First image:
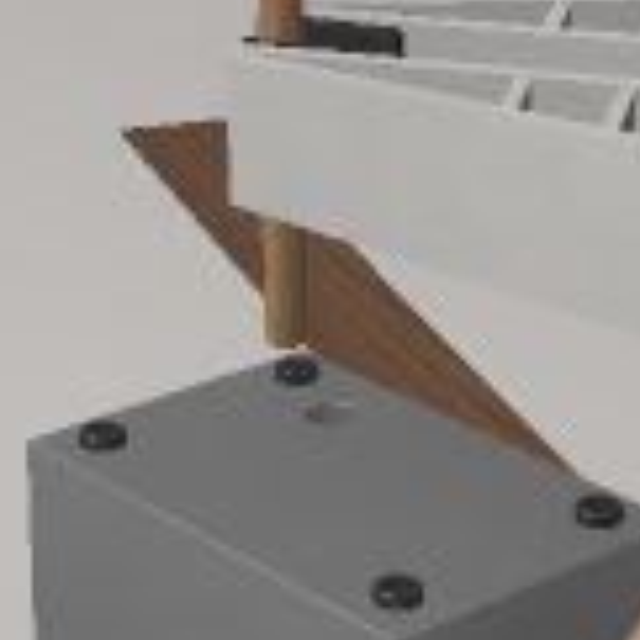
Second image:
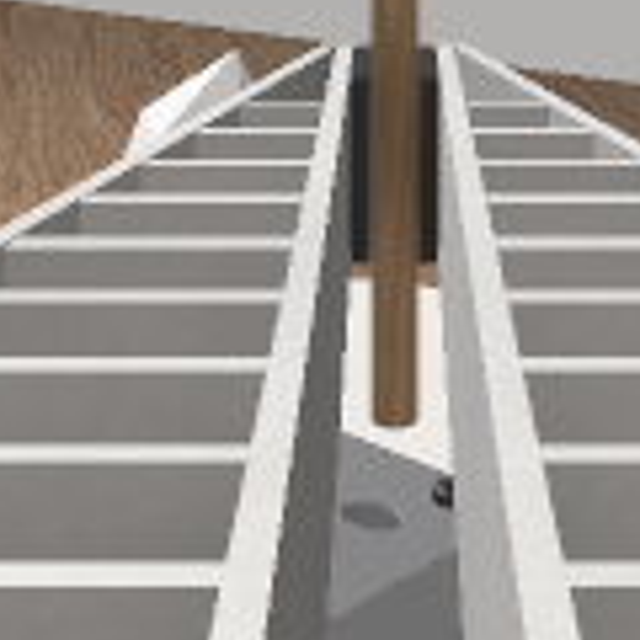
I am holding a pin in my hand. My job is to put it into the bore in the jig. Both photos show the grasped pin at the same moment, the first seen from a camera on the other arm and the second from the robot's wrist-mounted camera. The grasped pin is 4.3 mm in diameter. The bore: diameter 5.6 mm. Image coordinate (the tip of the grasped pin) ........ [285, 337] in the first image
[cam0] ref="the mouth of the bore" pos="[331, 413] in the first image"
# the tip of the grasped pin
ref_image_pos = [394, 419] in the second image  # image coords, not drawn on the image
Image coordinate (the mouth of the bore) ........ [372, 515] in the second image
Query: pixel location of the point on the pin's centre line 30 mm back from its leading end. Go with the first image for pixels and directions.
[282, 77]
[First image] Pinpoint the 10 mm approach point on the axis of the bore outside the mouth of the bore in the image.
[332, 323]
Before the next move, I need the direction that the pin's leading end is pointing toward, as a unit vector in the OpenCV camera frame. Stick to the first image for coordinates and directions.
[0.02, 0.86, 0.50]
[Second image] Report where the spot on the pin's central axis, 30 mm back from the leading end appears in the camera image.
[394, 107]
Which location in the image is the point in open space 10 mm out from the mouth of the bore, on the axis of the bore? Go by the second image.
[390, 412]
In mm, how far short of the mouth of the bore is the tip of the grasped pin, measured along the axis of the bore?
7.4 mm
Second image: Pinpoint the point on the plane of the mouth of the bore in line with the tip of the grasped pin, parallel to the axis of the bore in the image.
[381, 494]
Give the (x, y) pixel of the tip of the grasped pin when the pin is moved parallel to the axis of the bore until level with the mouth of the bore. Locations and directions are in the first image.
[286, 404]
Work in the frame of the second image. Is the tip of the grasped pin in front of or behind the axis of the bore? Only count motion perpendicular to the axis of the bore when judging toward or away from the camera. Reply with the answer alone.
Behind
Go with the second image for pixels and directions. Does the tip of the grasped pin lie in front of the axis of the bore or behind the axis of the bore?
Behind
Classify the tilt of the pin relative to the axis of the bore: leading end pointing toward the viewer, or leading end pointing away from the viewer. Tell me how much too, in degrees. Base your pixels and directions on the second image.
Away, 3°
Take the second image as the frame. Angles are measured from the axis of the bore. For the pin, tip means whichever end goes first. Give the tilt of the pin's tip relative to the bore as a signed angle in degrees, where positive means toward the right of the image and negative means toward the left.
+9°
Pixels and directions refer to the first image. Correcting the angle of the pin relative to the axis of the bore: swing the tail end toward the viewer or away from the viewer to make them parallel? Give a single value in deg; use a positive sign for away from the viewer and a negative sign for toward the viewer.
10
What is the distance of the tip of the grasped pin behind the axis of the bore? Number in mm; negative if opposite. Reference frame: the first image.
2.3
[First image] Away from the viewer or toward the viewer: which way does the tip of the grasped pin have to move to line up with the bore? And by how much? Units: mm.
Toward, 2.3 mm
